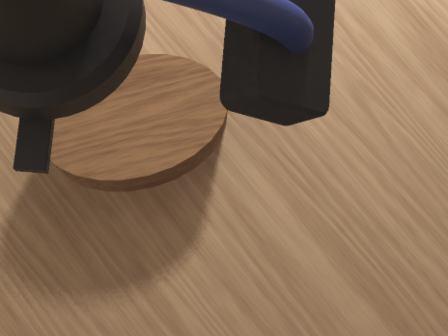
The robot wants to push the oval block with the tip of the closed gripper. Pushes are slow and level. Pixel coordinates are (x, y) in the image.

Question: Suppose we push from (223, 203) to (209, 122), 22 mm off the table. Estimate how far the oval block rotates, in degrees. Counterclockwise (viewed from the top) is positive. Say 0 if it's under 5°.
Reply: 19
